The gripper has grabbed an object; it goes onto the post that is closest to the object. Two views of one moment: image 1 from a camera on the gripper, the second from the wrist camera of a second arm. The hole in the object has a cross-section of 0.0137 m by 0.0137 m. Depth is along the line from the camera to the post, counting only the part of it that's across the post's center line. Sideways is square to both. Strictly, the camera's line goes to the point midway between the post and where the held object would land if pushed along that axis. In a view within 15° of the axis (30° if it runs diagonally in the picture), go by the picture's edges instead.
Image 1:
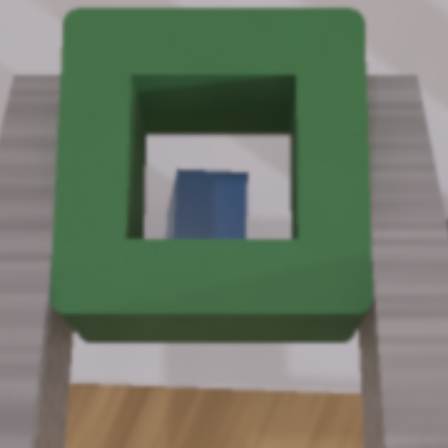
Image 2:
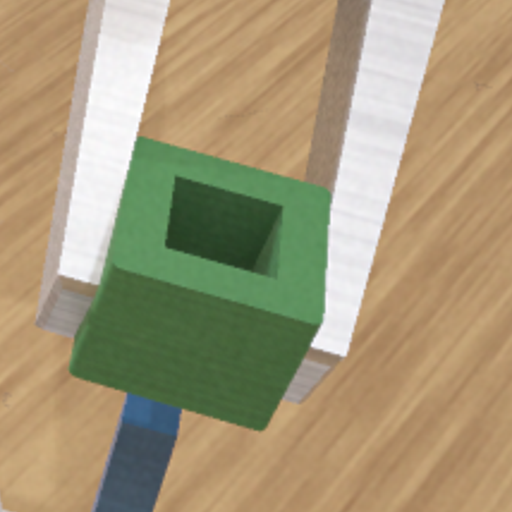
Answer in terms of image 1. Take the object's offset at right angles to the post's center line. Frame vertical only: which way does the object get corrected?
Toward the top
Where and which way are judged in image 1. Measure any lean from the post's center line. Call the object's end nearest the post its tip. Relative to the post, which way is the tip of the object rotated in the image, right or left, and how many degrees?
Right, 4 degrees
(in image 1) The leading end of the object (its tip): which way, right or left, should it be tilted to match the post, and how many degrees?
Left, 4°
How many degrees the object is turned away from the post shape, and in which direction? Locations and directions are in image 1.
2° counterclockwise
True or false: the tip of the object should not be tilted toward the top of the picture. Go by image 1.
False
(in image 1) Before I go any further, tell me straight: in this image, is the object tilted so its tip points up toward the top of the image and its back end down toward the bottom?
No
